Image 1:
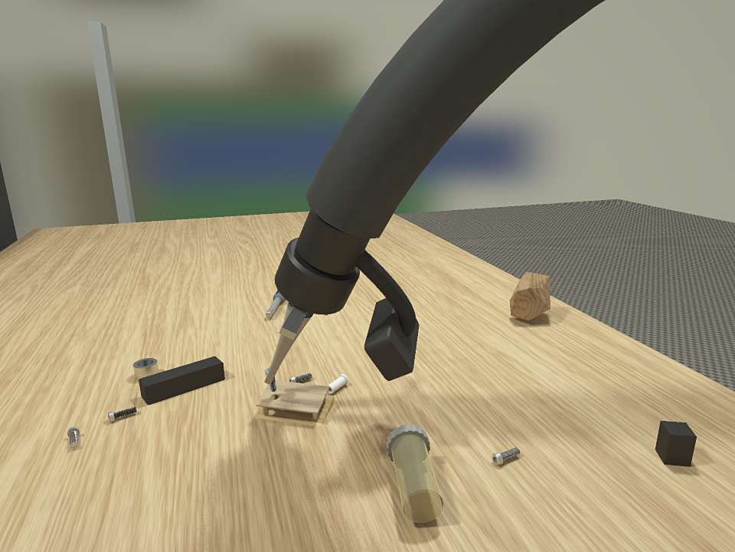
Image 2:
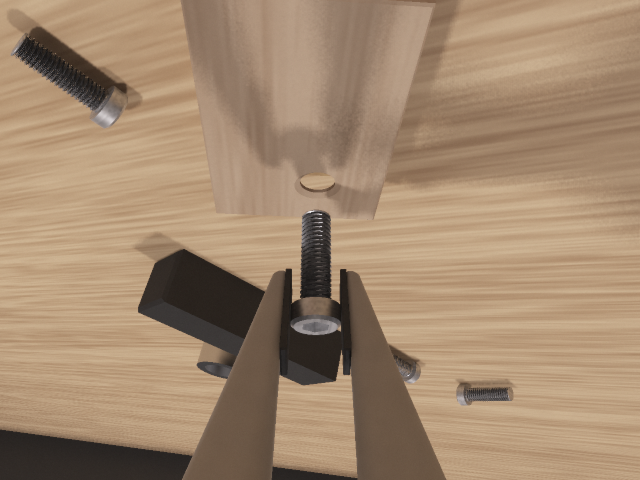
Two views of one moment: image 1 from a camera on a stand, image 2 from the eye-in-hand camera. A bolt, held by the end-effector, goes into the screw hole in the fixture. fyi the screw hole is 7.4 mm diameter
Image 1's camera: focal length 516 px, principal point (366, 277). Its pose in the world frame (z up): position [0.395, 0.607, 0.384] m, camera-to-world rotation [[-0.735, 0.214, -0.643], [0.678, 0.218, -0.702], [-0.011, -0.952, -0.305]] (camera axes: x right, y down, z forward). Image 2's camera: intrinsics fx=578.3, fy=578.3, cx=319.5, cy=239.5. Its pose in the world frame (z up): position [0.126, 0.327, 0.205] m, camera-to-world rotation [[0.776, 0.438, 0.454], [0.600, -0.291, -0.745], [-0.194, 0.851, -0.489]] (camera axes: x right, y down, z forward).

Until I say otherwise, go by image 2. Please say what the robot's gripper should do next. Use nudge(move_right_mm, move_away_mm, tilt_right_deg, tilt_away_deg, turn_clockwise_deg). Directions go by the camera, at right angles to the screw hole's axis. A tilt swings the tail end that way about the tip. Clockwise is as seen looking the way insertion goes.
nudge(0.2, -0.2, 0, 0, 0)
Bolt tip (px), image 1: (273, 389)
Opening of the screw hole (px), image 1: (274, 396)
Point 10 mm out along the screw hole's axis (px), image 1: (273, 387)
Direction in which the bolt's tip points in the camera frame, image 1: [0.06, 0.88, 0.48]
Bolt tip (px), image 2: (316, 216)
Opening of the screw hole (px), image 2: (317, 185)
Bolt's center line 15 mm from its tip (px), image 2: (315, 284)
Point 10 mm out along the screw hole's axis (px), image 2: (317, 227)
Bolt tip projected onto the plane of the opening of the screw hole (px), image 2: (316, 186)
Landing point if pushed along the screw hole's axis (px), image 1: (274, 396)
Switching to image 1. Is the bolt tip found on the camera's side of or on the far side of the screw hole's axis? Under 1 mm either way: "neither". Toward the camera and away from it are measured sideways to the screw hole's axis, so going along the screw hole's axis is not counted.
neither
